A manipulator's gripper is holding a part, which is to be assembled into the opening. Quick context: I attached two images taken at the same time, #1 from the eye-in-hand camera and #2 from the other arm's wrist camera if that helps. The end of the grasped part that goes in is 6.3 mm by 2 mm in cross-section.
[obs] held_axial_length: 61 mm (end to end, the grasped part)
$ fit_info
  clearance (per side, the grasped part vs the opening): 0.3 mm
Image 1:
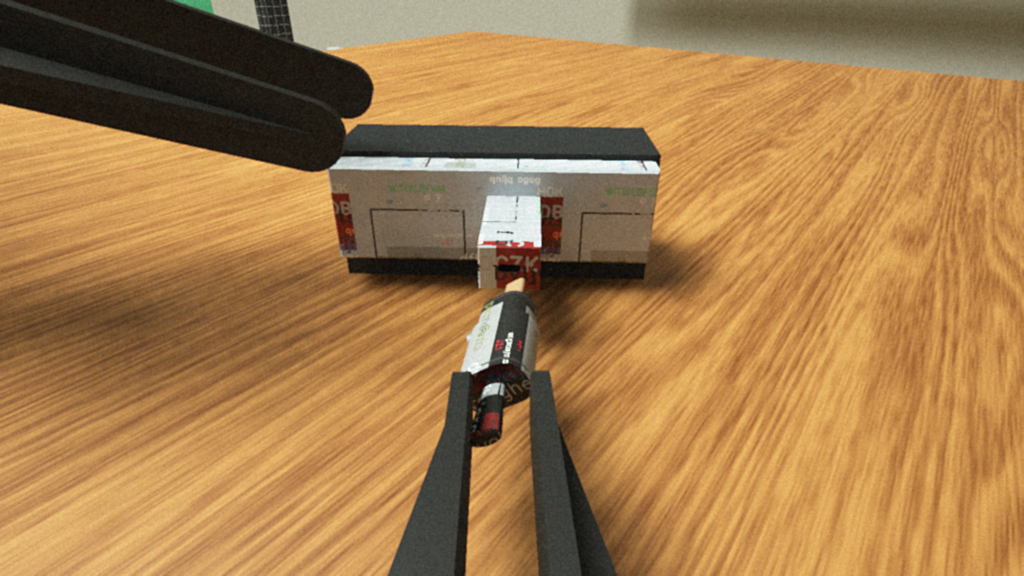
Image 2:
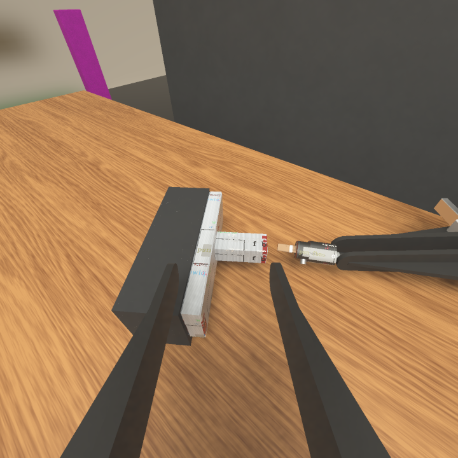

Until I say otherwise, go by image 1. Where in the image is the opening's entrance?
(509, 268)

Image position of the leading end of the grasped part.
(515, 283)

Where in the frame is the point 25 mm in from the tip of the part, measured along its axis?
(505, 333)

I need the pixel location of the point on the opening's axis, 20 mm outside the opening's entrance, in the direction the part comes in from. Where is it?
(506, 301)

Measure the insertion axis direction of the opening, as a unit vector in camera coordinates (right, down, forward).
[0.03, -0.50, 0.86]

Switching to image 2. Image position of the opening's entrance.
(266, 248)

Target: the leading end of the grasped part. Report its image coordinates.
(277, 247)

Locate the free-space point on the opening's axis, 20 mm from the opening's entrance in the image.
(290, 249)

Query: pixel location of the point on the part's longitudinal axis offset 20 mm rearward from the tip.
(301, 250)

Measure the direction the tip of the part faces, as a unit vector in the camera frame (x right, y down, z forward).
[-0.99, -0.13, 0.10]

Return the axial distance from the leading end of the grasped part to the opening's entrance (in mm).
9.6

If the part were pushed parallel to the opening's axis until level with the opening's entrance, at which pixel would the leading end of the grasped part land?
(266, 246)

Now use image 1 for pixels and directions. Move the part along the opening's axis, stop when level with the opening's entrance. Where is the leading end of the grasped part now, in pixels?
(516, 268)

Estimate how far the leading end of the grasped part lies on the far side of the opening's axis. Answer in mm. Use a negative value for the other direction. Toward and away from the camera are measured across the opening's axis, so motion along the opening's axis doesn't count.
-0.2

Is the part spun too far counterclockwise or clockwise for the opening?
Counterclockwise

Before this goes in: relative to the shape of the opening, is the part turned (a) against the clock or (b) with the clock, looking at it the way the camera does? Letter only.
a

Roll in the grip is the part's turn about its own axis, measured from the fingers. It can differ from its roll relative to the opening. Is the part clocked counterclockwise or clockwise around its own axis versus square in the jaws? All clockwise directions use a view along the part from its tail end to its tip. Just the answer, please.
Counterclockwise

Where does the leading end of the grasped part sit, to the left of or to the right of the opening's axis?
Right

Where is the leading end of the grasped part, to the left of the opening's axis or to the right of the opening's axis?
Right

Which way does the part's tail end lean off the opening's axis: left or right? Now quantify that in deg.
4° left

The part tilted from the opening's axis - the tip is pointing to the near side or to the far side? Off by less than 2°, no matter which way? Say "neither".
Near side

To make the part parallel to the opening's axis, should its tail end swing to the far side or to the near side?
Near side

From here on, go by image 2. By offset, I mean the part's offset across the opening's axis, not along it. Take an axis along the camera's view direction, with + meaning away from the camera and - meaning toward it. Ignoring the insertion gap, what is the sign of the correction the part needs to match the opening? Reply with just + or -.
-

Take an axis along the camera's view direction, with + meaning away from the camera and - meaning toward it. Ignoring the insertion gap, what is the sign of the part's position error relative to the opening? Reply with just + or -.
+
